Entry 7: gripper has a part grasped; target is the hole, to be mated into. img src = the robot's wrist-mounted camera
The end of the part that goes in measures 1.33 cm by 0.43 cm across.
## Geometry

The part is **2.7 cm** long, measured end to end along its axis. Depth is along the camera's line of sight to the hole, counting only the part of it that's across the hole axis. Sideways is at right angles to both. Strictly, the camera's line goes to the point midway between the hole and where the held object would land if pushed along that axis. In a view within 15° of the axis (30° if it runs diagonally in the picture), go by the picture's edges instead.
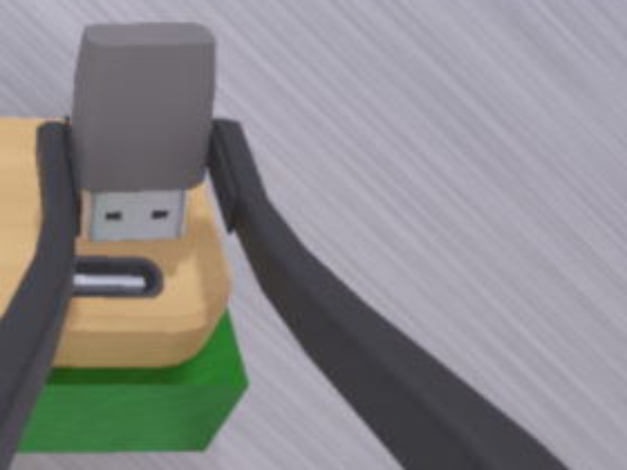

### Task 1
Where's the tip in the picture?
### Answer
(130, 232)
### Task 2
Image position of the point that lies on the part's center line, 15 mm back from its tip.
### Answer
(140, 124)
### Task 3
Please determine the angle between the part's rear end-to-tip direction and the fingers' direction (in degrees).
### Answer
97.3
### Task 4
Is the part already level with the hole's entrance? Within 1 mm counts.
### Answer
no
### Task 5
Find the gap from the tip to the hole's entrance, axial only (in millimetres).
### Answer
7.8
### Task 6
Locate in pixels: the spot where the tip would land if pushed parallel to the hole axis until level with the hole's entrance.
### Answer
(114, 269)
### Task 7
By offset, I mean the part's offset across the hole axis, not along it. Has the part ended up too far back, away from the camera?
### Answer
Yes
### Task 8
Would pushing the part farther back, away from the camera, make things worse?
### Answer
Yes
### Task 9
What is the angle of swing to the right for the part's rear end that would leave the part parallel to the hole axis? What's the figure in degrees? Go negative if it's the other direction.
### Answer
16.6
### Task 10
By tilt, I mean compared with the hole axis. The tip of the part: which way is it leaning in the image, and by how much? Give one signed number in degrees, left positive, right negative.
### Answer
-16.6°
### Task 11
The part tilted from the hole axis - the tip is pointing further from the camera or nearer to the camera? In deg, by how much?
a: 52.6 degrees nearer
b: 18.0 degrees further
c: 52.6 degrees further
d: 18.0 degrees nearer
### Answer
d
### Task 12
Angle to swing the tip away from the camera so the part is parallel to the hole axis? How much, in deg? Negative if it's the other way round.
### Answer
18.0
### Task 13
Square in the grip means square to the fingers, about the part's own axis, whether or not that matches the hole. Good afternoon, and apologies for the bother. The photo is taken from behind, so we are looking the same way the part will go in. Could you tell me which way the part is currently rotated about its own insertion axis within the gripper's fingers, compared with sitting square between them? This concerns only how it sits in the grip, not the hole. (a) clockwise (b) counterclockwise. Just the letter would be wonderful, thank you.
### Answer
b
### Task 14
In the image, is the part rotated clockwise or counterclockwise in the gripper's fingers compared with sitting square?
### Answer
counterclockwise
